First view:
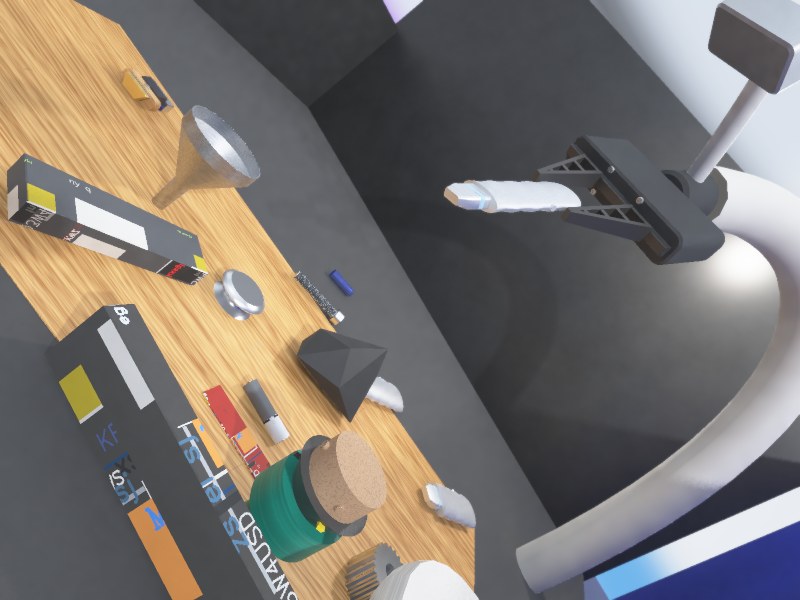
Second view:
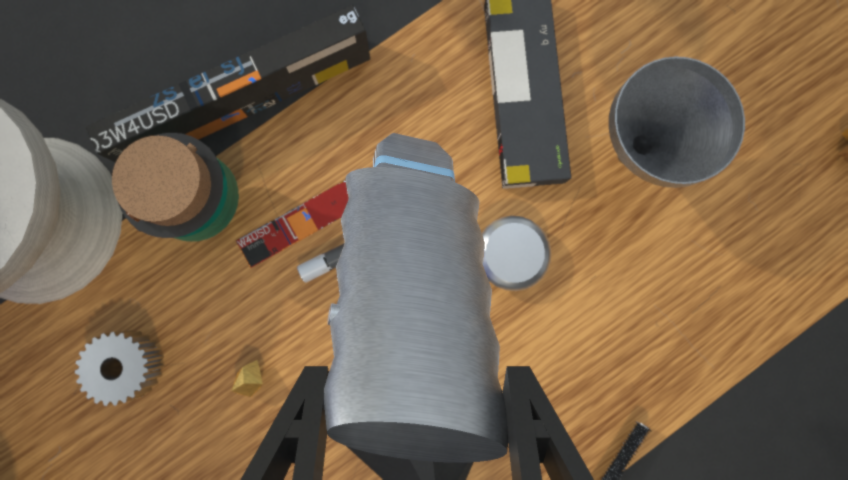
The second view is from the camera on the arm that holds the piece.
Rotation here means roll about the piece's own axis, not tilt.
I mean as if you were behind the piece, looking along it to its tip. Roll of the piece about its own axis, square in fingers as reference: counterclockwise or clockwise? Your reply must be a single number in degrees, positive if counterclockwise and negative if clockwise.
-16
